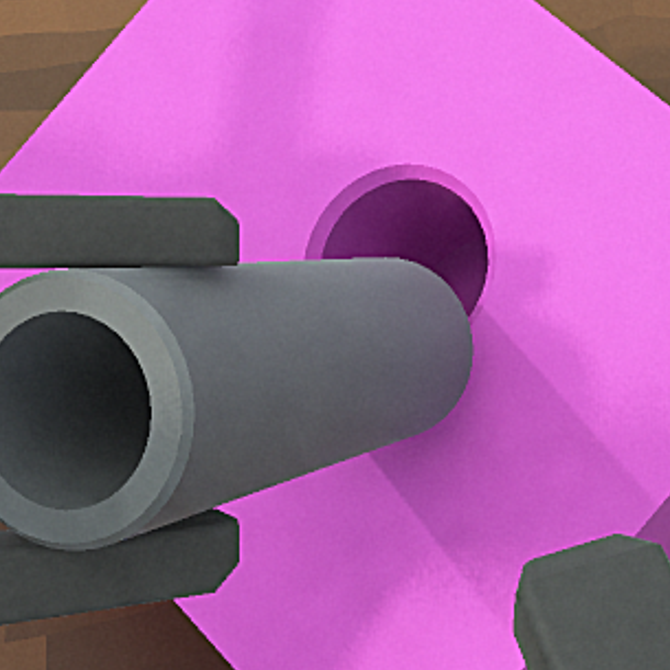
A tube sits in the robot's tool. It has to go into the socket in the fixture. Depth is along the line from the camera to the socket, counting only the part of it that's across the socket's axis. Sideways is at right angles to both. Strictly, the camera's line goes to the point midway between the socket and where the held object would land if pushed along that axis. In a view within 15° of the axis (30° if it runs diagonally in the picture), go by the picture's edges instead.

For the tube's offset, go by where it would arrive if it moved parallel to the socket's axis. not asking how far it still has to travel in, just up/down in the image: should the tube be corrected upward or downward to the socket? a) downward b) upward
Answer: b
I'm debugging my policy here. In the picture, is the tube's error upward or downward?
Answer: Downward
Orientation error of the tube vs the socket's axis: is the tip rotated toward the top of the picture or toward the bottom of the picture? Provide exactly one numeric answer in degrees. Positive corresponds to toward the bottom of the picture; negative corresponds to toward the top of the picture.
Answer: -12
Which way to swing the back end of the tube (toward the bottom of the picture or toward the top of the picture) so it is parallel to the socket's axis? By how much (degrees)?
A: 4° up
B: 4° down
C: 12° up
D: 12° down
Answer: C
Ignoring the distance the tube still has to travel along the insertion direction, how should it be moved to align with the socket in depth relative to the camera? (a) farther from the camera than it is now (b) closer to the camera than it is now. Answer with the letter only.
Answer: a
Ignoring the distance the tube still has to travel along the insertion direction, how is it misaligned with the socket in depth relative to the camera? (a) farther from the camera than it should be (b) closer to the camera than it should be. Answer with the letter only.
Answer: b
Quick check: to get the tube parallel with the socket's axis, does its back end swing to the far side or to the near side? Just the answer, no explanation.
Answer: Far side
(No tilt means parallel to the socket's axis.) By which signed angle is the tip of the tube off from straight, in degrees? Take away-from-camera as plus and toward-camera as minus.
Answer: +6°
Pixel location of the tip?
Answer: [387, 348]
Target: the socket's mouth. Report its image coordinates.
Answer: [397, 263]
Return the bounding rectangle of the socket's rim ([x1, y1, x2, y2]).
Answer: [314, 175, 483, 353]
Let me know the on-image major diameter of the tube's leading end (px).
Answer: 181 px
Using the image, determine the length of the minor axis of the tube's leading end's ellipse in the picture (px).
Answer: 167 px
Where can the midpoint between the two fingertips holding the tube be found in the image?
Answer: [225, 389]
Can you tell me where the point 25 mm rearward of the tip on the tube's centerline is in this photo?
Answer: [262, 372]
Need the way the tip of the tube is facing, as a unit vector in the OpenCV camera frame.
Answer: [0.24, 0.00, 0.97]
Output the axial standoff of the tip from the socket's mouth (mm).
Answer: 2.5 mm
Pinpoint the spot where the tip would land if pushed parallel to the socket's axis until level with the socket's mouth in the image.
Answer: [397, 352]
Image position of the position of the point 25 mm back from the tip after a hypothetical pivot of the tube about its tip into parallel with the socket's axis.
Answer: [264, 300]
